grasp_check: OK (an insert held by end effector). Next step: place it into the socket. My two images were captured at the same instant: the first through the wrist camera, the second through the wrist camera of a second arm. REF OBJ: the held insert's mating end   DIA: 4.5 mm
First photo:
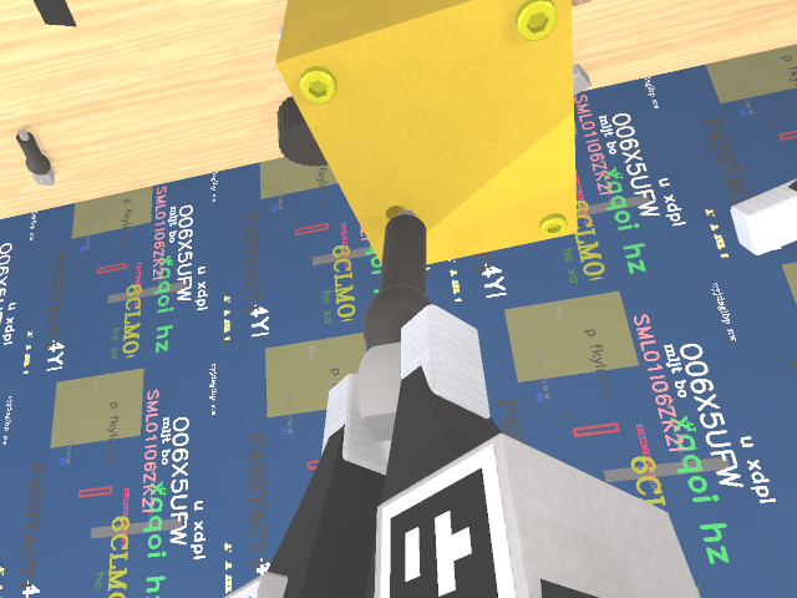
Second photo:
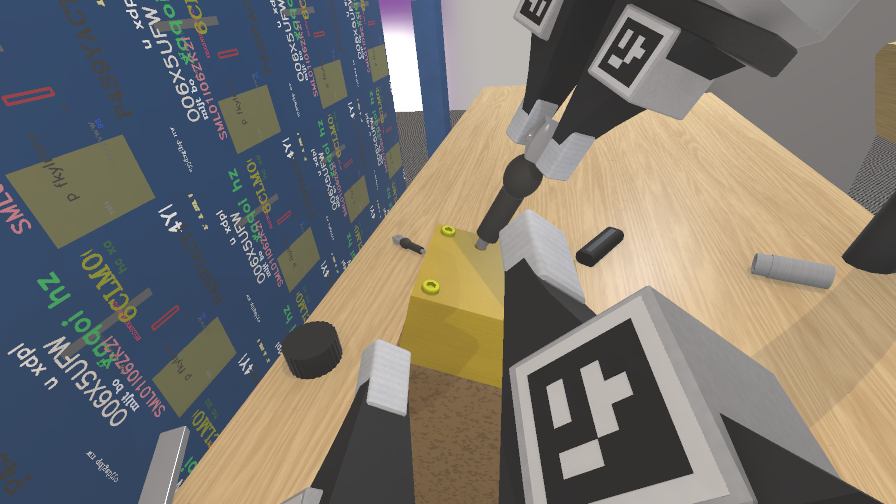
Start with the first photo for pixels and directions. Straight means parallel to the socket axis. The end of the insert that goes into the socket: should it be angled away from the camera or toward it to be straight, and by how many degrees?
Toward the camera, 11°
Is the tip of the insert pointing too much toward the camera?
No
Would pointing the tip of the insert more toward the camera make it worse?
No
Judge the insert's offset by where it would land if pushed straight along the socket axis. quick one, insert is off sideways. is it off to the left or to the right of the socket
to the right
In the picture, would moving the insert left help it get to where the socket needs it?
Yes
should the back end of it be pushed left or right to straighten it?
right
